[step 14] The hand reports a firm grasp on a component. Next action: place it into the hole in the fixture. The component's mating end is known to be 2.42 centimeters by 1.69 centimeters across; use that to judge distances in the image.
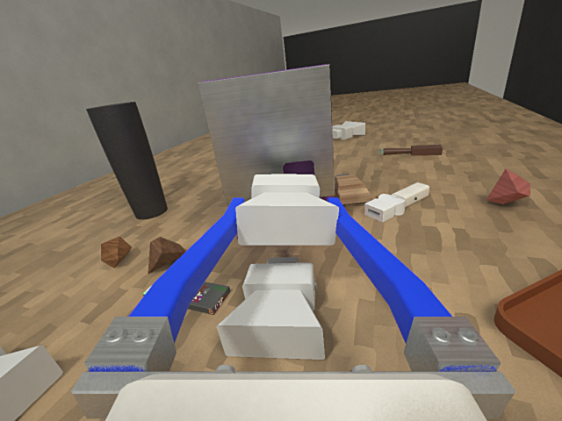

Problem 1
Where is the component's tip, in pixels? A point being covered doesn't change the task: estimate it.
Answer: (284, 183)
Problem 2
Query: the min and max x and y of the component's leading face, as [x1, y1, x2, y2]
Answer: [269, 174, 299, 193]
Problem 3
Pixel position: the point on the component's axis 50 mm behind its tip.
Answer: (286, 213)
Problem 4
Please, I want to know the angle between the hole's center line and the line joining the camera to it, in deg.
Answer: 19°
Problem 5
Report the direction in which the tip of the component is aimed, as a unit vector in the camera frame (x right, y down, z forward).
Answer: [-0.01, -0.46, 0.89]
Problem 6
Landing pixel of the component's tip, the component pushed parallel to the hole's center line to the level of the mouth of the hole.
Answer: (283, 174)
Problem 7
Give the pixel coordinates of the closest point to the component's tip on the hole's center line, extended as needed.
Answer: (300, 181)
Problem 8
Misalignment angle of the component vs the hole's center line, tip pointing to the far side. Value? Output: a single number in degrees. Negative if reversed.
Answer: 0
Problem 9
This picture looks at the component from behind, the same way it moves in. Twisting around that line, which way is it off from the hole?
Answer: Clockwise.
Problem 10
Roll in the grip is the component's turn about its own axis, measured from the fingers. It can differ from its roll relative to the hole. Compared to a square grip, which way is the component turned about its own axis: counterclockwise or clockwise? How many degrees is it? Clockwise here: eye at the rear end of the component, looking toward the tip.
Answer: Clockwise, 1°
